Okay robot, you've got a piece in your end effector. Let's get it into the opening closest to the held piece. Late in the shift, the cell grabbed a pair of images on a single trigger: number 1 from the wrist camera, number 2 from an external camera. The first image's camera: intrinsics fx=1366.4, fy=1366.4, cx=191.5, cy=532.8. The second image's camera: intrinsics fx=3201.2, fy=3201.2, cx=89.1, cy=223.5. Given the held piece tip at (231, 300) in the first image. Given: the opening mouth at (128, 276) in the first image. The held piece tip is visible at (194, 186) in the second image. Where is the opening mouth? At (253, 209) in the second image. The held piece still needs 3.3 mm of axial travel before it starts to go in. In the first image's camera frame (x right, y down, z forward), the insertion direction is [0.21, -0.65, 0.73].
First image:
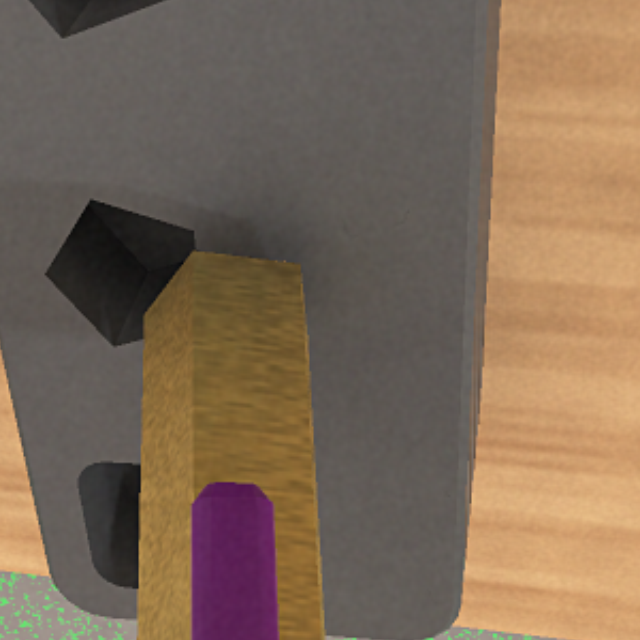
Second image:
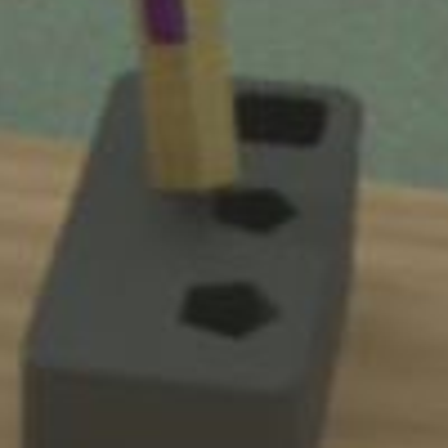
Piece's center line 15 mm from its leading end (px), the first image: (234, 439)
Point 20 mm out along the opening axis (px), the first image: (68, 403)
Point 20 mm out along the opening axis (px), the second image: (257, 107)
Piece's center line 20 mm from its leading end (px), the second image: (182, 69)
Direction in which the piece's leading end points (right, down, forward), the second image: [0.11, 0.97, 0.22]
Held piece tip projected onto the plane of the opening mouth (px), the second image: (193, 202)
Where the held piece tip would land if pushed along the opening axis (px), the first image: (238, 281)
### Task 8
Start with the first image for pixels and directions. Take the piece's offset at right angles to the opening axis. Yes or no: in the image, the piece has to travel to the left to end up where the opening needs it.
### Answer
Yes
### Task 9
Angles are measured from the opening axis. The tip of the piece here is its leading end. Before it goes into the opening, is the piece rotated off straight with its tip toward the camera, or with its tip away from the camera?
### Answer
It's rotated with its tip toward the camera.
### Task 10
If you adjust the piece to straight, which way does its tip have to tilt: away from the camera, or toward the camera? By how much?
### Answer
Away from the camera, 13 degrees
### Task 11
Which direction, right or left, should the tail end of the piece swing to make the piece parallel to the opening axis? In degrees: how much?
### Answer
Left, 17 degrees
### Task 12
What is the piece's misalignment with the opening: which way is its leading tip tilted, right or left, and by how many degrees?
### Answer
Left, 17 degrees
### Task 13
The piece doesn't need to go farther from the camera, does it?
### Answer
Yes, it does.
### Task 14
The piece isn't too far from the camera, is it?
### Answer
No, it isn't.
